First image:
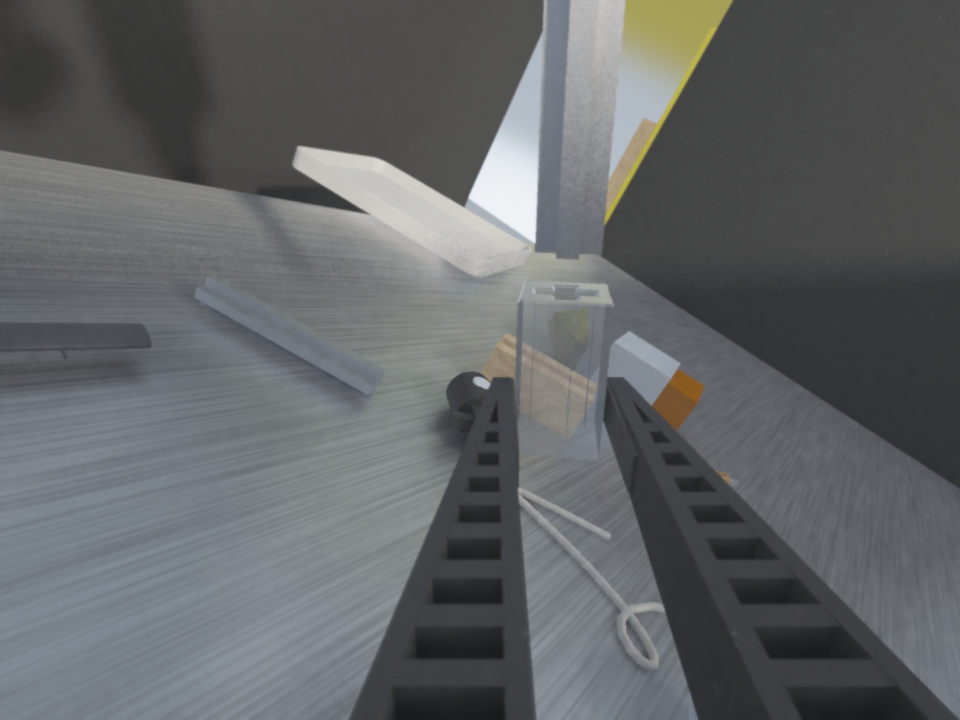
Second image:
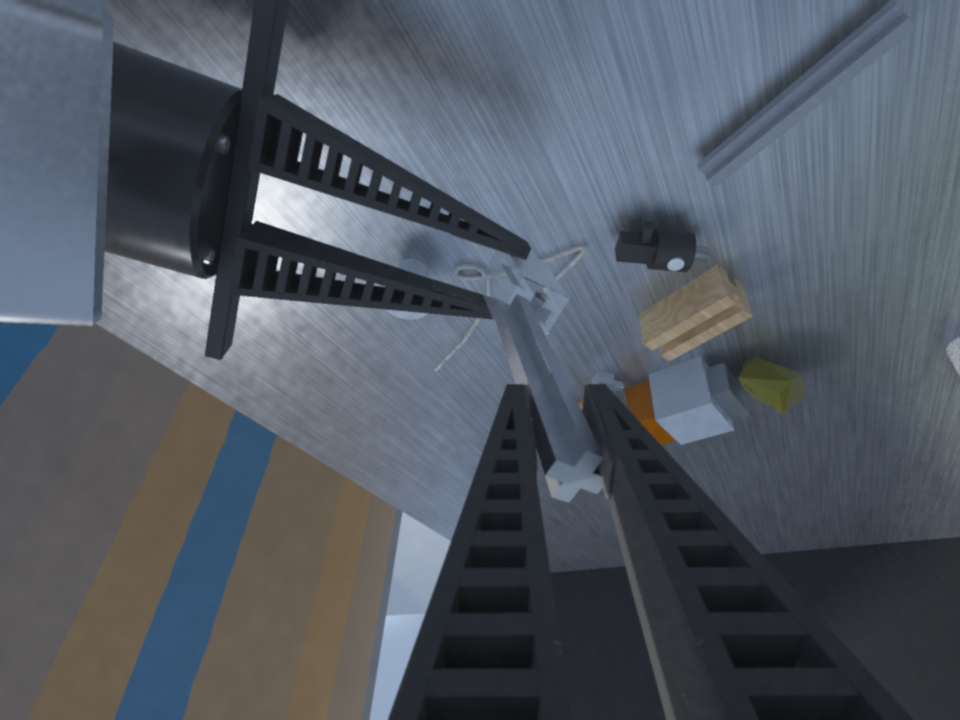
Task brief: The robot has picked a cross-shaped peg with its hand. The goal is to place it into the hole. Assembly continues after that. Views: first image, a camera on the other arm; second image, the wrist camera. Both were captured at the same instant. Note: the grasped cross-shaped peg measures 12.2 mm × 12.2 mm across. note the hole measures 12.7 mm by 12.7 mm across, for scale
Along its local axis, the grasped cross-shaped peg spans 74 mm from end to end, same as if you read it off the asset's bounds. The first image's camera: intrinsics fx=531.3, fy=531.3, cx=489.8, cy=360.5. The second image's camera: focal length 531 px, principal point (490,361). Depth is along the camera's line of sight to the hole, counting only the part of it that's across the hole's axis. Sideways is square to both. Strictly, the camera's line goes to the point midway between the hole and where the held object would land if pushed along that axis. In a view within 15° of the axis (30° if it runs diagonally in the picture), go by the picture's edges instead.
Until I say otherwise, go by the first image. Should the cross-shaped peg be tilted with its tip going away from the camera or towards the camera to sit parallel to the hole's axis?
Towards
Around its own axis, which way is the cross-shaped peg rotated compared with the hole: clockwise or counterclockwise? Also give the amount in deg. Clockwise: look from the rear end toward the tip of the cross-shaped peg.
Clockwise, 1 degree
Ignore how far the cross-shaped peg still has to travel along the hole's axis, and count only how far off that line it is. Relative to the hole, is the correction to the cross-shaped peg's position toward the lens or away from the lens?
Away from the lens
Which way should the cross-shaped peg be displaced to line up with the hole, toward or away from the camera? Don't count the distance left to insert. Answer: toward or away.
away
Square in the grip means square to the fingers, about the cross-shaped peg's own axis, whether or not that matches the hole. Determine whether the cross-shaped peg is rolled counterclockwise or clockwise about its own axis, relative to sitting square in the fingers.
Clockwise
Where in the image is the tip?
(567,251)
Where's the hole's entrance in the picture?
(565,291)
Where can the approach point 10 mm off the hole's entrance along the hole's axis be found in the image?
(568,244)
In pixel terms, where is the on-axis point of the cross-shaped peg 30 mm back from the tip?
(580,67)
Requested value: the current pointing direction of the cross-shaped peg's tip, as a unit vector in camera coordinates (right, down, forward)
[0.00, 0.91, 0.43]
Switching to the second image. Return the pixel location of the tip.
(512,312)
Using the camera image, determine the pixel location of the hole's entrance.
(533,311)
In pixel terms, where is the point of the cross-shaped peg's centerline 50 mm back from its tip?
(548,404)
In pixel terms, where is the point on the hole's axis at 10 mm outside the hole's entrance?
(541,325)
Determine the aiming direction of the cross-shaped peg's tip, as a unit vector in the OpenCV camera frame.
[-0.13, -0.50, 0.86]
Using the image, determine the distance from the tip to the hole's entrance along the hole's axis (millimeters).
10.4 mm
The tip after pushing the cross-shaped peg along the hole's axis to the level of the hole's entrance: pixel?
(505,298)
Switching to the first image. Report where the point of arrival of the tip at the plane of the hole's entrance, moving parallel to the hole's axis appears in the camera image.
(564,305)
